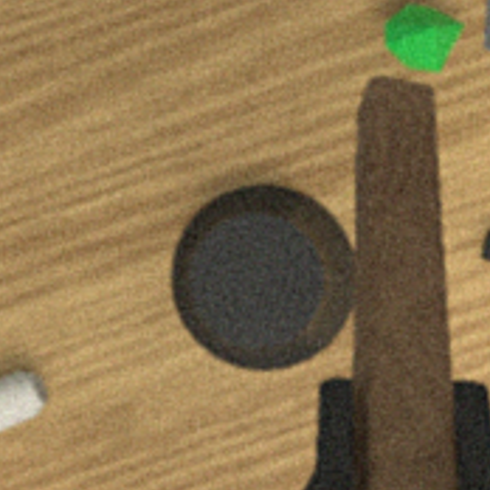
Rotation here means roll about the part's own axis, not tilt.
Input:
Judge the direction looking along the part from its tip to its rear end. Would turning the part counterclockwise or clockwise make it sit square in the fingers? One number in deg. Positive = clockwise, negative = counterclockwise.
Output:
+13
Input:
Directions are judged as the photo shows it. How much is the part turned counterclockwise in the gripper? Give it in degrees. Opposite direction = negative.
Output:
-13
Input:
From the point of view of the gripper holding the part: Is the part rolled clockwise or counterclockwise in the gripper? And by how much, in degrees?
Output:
clockwise, 13°
